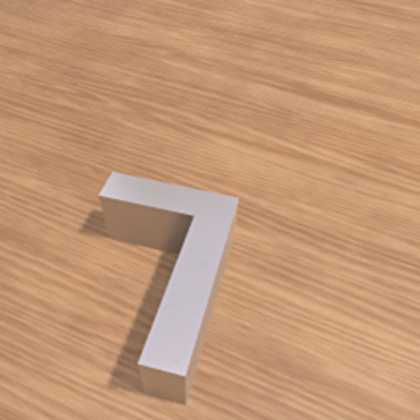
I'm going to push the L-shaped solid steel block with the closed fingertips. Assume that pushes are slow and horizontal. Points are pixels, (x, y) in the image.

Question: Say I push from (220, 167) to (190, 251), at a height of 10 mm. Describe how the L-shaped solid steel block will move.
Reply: It slides along with almost no turn.
